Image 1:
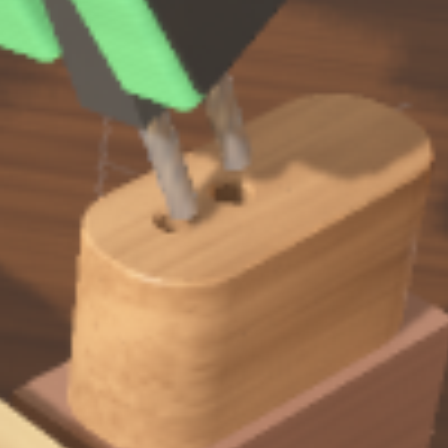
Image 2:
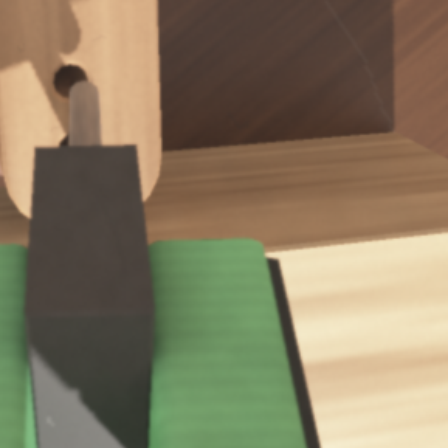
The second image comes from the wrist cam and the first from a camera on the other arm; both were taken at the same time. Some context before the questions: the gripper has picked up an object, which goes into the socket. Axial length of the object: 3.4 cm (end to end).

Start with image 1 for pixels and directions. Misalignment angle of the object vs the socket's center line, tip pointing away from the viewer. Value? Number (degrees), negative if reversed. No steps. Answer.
+7
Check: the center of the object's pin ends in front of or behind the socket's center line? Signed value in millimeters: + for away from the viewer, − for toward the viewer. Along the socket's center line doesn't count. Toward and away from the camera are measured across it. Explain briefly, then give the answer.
Image 1: tip at (211, 185), socket at (204, 205)
Image 2: tip at (85, 124), socket at (73, 116)
Let g be the gap along the axis, d the offset away from image 1's camera, and s the offset to the right in image 1
s ≈ 0.5 mm
In image 1 it looks 2.1 mm out along the axis: 0.83 g + 0.55 d = 2.1
In image 2 it looks 1.4 mm out along the axis: 0.33 g - 0.93 d - 0.18 s = 1.4
Solving: g = 2.9 mm, d = -0.6 mm
=> -0.6
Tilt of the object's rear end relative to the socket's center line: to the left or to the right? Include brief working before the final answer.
Tip at (211, 185)
10 mm back along its center line: (186, 106)
If it were straight, that would be at (222, 98)
The difference has a component of 35.3 px to the left
At about 10.19 px/mm, that's 35.3 / 10.19 = 3.5 mm
Its rear end leans asin(3.5 / 10) = 20° that way, so its tip points to the right
=> left
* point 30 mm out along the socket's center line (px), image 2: (146, 223)
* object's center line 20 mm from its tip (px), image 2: (88, 254)
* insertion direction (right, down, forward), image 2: [-0.21, -0.27, 0.94]
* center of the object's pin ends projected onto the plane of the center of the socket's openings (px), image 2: (80, 117)
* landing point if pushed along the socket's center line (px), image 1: (208, 209)
